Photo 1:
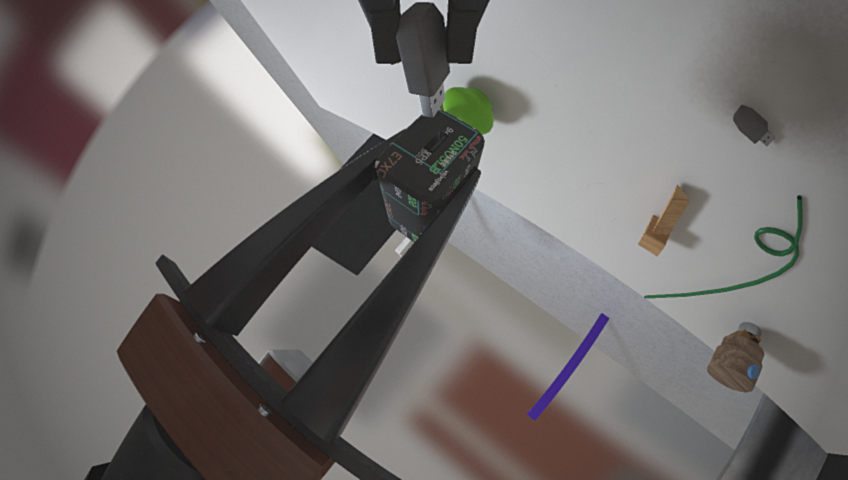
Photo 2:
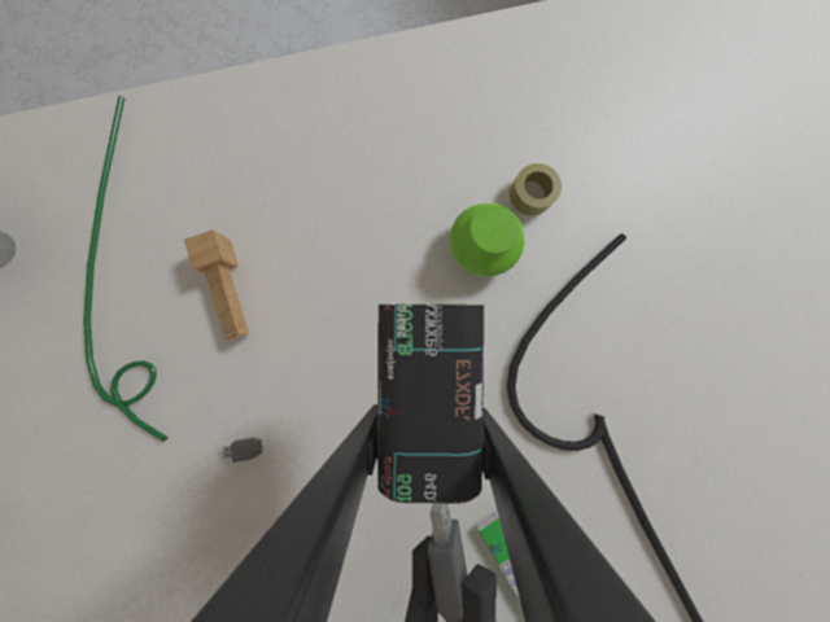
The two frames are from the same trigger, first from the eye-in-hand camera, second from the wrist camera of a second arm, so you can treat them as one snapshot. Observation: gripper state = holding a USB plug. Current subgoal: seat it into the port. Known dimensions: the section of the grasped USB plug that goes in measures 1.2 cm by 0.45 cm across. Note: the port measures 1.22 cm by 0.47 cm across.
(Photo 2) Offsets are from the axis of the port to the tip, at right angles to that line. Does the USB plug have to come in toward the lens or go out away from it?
in
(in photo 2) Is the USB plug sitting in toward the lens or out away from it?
out
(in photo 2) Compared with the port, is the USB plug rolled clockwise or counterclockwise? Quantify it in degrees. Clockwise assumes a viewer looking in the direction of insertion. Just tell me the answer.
Counterclockwise, 13°
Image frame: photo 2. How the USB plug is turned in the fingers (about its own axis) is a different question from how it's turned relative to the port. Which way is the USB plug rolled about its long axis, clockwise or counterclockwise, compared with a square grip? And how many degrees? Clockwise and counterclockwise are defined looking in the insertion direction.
Clockwise, 25°
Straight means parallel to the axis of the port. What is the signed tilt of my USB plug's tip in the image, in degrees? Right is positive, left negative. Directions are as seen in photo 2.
-10°
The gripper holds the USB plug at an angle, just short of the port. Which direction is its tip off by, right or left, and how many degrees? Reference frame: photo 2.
Left, 10 degrees
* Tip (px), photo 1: (434, 107)
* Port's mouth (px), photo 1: (436, 141)
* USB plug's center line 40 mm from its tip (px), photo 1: (418, 12)
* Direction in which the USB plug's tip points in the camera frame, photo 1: [0.14, 0.42, 0.89]
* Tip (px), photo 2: (438, 502)
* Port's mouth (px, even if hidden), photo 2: (429, 461)
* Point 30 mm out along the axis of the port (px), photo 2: (428, 542)
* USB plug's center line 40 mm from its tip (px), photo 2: (456, 606)
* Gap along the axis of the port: 16.6 mm
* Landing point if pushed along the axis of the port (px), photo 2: (438, 458)
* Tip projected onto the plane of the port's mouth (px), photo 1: (433, 133)
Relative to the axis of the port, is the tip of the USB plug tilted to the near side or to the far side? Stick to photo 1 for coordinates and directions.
Near side
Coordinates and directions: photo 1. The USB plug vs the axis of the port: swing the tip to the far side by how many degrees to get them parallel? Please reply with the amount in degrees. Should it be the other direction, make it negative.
6
